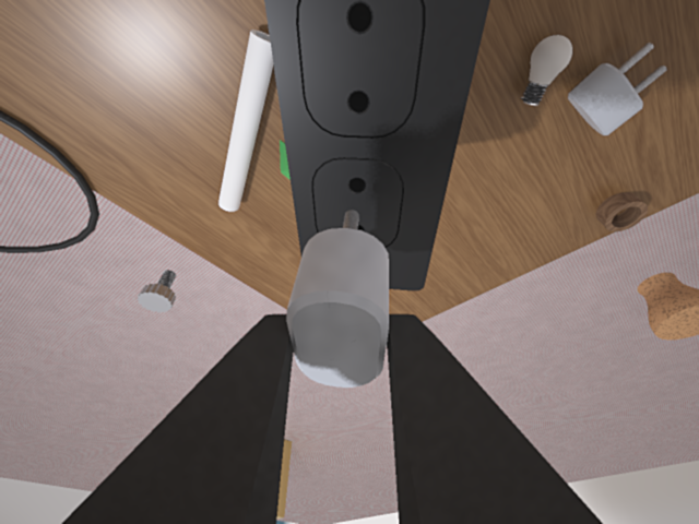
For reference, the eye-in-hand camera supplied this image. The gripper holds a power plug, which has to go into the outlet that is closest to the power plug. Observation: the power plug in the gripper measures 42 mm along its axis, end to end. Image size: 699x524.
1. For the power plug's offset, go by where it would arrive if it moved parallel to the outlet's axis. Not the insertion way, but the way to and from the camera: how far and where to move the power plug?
2.4 mm closer to the camera
